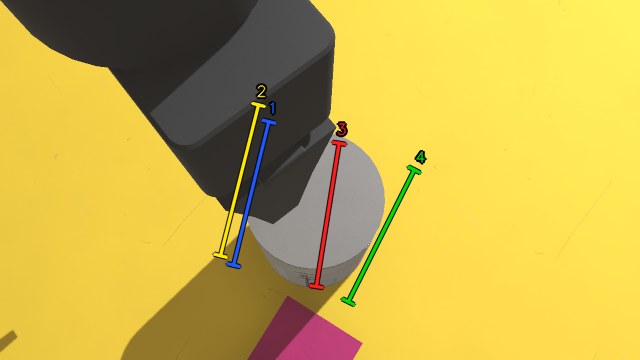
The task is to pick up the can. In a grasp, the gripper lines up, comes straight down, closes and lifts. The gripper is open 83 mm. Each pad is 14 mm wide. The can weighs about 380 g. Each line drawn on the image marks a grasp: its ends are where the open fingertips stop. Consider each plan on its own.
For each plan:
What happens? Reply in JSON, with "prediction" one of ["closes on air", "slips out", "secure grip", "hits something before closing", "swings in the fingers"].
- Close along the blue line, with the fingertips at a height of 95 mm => {"prediction": "slips out"}
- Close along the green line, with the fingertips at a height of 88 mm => {"prediction": "slips out"}
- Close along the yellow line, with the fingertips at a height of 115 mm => {"prediction": "closes on air"}
